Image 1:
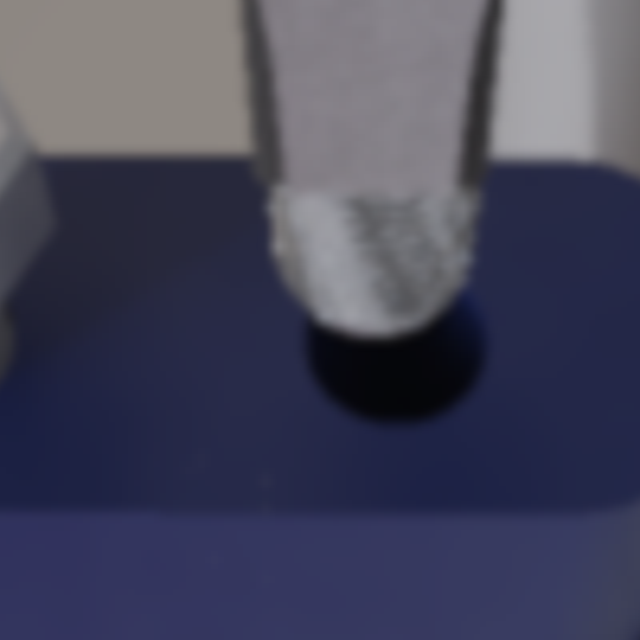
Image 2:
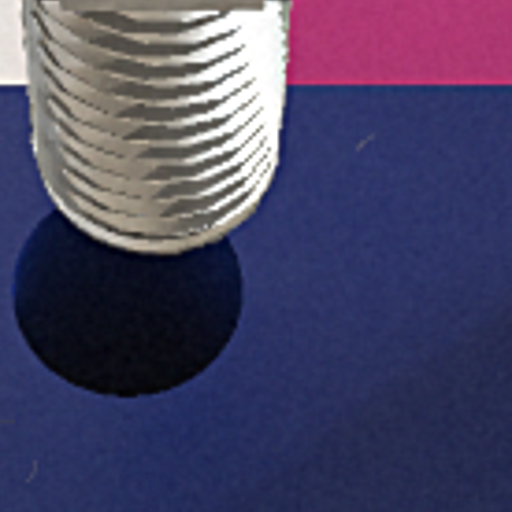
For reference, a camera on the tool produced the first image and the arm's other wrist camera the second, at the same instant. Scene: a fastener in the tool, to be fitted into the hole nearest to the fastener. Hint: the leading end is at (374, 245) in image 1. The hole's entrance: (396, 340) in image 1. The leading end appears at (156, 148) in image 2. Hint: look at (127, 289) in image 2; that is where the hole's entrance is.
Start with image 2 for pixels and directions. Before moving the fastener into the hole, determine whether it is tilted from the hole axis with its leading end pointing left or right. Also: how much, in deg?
0°
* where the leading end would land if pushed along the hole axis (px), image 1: (373, 353)

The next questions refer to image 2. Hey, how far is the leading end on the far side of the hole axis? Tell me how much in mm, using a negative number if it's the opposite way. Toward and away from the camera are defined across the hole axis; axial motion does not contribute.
0.9

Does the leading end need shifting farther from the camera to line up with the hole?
no

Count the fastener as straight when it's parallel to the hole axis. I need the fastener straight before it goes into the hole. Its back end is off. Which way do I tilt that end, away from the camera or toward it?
Toward the camera.
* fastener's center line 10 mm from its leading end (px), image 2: (156, 47)
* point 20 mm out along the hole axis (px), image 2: (124, 125)
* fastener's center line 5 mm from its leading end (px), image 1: (375, 209)
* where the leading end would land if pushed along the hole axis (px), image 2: (155, 273)
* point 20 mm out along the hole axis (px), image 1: (400, 198)

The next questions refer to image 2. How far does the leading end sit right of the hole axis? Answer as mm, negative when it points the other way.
1.5

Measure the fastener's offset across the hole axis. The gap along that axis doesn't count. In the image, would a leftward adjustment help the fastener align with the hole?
Yes
